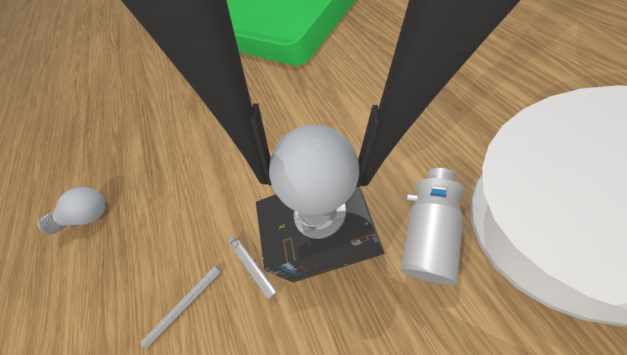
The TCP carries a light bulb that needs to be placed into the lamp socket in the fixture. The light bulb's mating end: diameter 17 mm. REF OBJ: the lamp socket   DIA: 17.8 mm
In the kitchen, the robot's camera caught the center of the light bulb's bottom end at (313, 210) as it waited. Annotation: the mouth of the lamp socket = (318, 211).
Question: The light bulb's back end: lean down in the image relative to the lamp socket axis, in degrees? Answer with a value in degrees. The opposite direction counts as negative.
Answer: 0
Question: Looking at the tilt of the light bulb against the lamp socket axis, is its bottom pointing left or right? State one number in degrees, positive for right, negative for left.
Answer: -19
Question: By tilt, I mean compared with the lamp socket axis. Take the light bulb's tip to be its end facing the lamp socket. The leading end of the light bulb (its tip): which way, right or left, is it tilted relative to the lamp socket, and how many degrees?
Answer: Left, 19°
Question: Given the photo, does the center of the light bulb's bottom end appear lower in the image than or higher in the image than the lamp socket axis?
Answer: lower
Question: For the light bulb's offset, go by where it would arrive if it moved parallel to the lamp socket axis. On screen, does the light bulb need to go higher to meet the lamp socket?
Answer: Yes
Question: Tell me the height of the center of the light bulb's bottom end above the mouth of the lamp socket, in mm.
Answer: 4.8
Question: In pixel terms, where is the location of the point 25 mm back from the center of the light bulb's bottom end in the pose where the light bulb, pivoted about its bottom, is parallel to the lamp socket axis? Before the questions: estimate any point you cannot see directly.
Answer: (292, 187)
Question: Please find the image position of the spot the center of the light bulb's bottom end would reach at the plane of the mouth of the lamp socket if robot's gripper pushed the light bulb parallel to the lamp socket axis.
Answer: (316, 214)
